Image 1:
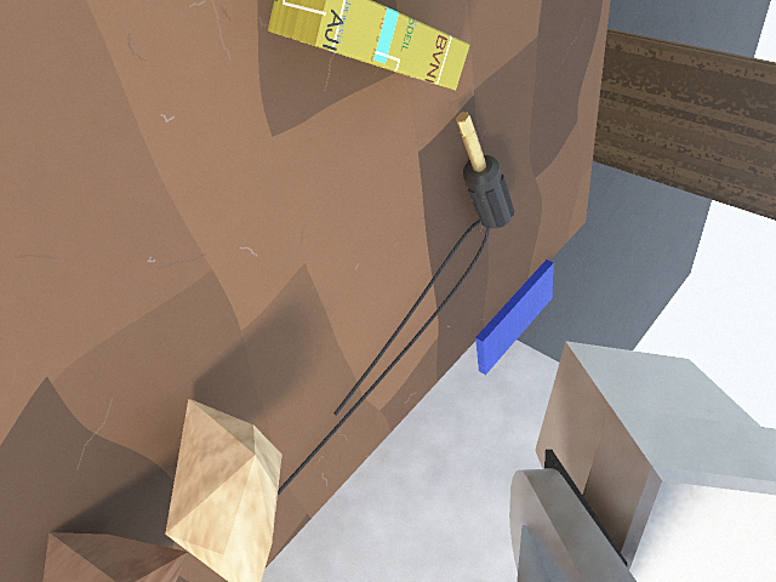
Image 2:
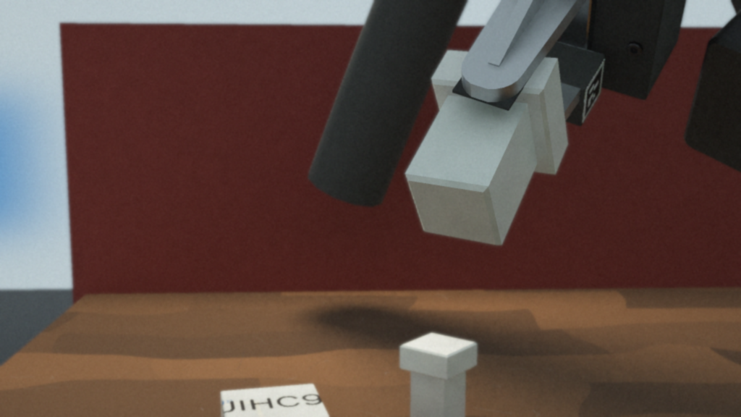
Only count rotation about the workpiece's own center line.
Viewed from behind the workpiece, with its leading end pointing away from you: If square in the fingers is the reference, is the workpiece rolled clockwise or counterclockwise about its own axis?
Clockwise
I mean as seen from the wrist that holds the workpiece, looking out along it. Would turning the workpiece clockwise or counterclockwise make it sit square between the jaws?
Counterclockwise
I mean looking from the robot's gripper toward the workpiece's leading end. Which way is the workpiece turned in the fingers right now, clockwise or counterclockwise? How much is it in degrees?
9° clockwise
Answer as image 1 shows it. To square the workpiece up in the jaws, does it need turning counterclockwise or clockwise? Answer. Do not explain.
Counterclockwise
